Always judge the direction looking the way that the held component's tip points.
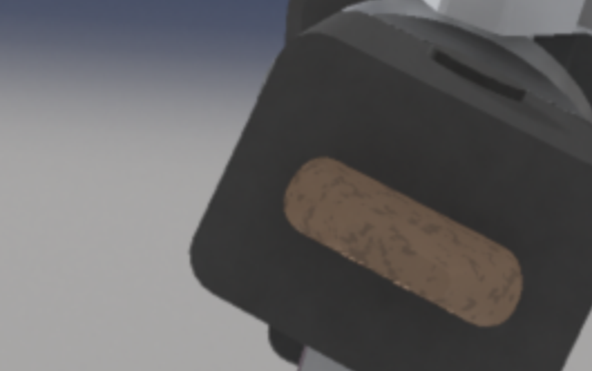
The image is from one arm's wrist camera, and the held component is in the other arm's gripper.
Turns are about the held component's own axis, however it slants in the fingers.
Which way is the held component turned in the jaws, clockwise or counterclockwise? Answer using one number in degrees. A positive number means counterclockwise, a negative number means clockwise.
+6
